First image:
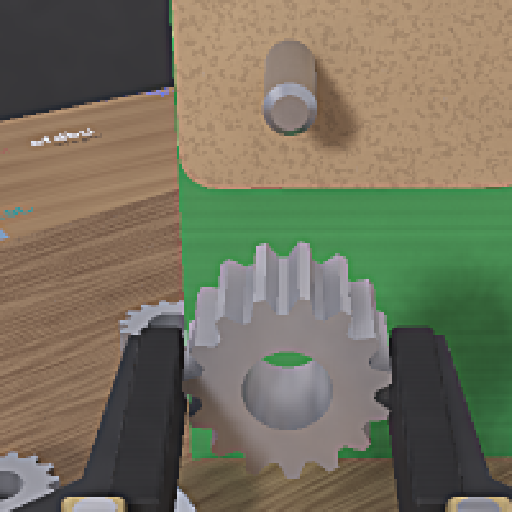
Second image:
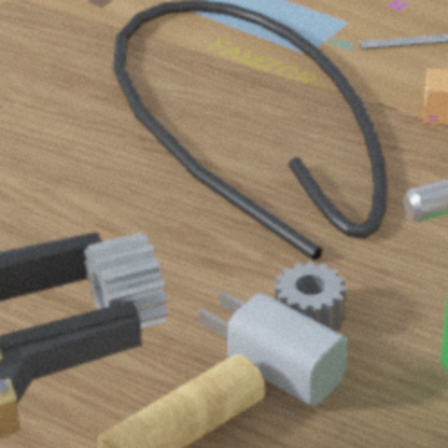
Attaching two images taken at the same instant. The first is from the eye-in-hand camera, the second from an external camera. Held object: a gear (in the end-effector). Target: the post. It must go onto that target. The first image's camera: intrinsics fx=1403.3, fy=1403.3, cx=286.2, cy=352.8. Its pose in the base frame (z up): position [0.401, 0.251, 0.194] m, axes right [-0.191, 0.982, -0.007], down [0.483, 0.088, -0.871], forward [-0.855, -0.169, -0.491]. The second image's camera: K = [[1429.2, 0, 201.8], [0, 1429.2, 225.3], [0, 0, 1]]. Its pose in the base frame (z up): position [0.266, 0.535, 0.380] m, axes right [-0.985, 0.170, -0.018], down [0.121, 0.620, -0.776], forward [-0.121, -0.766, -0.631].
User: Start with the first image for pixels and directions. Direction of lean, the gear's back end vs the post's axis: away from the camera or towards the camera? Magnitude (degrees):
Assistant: 0°
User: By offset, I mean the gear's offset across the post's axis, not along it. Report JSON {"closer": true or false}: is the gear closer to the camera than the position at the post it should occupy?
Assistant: {"closer": false}
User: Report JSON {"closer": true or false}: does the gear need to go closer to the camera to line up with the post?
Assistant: {"closer": true}
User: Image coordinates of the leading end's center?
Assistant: (287, 330)
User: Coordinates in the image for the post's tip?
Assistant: (289, 112)
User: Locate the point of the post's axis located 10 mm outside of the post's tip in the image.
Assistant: (289, 131)
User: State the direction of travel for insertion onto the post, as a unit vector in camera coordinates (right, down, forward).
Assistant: [0.00, -0.49, 0.87]
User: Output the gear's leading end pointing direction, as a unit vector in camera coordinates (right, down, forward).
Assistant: [0.00, -0.49, 0.87]
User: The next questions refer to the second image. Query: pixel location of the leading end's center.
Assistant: (152, 277)
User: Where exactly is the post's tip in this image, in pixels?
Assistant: (409, 207)
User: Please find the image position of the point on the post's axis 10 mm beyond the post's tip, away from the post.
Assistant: (380, 214)
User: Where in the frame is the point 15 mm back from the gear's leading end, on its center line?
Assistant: (104, 290)
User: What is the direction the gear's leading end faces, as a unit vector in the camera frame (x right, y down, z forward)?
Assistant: [0.94, -0.23, 0.26]
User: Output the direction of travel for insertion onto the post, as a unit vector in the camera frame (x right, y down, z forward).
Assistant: [0.94, -0.24, 0.26]
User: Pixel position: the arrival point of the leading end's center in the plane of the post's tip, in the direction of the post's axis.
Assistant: (408, 211)
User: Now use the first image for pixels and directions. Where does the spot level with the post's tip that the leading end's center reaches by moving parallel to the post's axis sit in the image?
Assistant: (288, 121)
